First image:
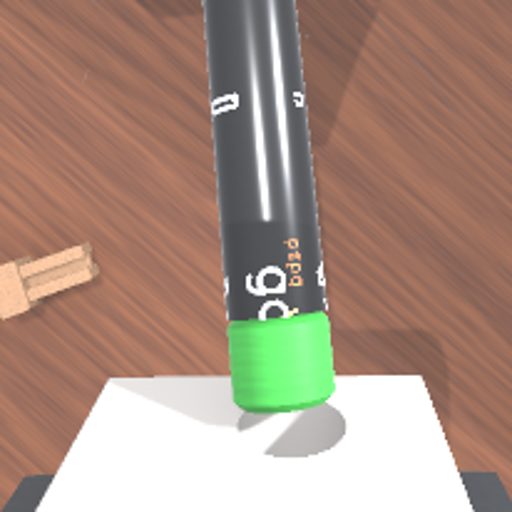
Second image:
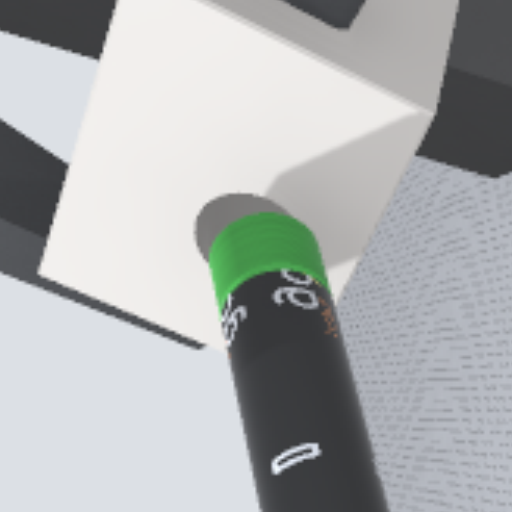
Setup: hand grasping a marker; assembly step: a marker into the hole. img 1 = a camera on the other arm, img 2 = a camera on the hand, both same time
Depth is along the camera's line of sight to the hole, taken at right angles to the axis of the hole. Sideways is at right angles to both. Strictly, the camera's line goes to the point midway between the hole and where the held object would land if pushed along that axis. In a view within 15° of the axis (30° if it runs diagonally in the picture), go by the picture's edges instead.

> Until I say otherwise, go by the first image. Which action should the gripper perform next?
Tilt the marker's back end 5° to the right and 19° toward the viewer, pivoting on its leading end. Move the marker 1 mm to the right and 2 mm toward the viewer. Then slide it straight in.
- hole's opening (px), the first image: (291, 424)
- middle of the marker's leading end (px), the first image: (285, 402)
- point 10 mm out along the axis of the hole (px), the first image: (291, 346)
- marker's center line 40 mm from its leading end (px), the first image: (257, 90)
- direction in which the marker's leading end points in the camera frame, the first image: [0.10, 0.98, -0.19]
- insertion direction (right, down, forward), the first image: [0.00, 0.99, 0.13]
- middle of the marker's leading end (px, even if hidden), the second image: (263, 252)
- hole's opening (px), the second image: (251, 242)
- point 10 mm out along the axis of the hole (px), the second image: (234, 297)
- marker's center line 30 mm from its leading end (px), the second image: (308, 440)
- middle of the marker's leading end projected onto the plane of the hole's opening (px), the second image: (266, 242)
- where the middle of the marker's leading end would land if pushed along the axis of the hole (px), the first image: (285, 417)
